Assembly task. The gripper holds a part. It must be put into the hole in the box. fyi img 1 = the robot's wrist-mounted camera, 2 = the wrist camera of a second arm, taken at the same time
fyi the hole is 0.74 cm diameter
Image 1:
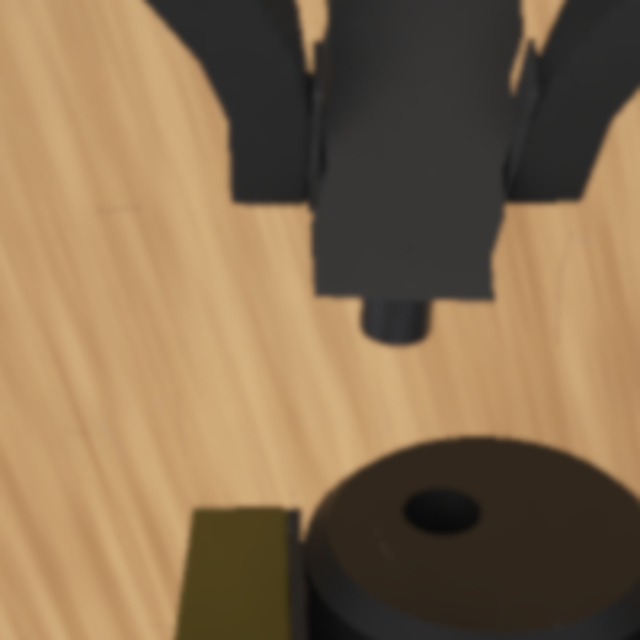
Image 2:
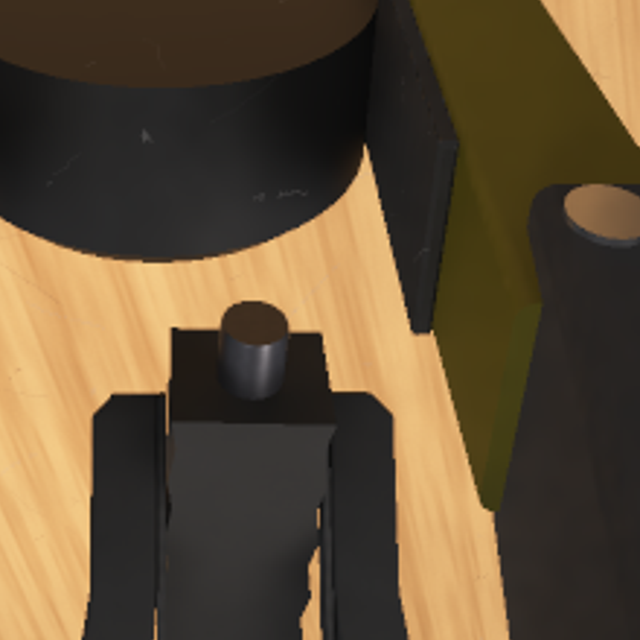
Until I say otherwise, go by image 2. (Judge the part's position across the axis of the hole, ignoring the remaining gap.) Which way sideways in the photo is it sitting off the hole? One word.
right

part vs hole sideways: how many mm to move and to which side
5.0 mm, left

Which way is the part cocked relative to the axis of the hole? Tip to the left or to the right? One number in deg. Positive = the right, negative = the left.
2

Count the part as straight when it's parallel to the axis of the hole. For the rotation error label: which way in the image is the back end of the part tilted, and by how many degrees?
Left, 2°

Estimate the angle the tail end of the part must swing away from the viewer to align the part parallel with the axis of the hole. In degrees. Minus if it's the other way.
-1

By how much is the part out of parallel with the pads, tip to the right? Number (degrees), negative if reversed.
2

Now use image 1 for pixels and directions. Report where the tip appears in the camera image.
[395, 328]

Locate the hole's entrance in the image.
[442, 511]

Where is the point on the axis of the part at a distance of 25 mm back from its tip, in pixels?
[416, 60]

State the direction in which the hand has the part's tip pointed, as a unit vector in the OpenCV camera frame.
[-0.04, 0.81, 0.59]

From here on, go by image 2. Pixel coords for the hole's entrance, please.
[206, 136]

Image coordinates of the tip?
[255, 322]

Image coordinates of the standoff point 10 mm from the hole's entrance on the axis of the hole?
[203, 232]

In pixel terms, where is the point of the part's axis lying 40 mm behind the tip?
[226, 606]

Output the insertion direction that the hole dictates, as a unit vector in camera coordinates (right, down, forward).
[0.02, -0.89, -0.46]

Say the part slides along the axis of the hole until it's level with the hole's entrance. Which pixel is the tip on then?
[264, 137]

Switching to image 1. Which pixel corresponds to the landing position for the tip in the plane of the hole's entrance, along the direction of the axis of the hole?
[388, 513]
